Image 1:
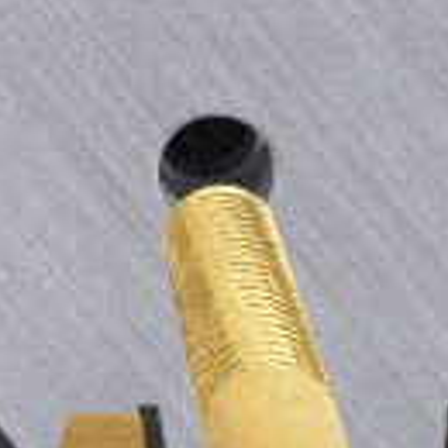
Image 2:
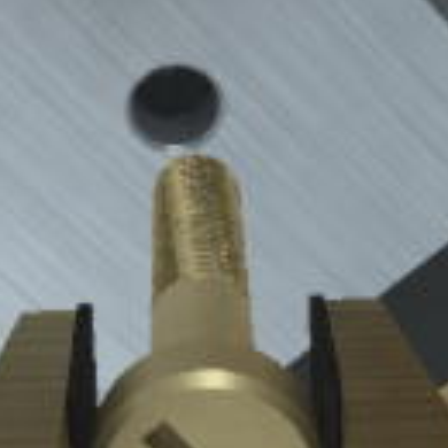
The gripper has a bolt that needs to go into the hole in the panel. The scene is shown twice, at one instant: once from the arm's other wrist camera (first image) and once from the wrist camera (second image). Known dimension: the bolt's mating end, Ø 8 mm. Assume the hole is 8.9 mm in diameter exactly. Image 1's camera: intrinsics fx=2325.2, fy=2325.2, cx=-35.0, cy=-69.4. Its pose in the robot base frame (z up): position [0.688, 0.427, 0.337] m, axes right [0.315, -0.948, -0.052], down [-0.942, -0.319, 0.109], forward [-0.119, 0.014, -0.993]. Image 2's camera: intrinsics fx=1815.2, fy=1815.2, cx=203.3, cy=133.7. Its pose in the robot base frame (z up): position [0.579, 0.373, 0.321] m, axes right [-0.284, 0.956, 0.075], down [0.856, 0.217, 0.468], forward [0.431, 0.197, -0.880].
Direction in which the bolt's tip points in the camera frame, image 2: [-0.02, -0.32, 0.95]
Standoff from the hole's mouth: 1.79 cm
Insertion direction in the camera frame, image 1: [0.05, -0.11, 0.99]
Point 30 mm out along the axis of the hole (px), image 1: (243, 273)
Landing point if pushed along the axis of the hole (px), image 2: (183, 103)
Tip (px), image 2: (196, 192)
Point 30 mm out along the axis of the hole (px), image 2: (197, 269)
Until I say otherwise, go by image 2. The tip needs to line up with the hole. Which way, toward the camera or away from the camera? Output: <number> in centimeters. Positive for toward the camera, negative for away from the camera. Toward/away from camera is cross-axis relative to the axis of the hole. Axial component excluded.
-0.05
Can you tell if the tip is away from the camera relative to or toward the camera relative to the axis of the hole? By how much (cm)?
Toward, 0.05 cm
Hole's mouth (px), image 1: (217, 173)
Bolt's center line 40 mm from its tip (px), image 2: (204, 394)
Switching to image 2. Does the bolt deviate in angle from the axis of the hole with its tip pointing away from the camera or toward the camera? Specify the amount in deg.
Away, 9.5°
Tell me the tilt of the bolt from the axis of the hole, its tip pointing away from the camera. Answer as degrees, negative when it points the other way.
9.5
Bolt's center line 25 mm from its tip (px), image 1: (264, 403)
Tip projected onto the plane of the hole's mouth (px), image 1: (206, 180)
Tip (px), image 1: (219, 236)
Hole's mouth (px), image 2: (175, 108)
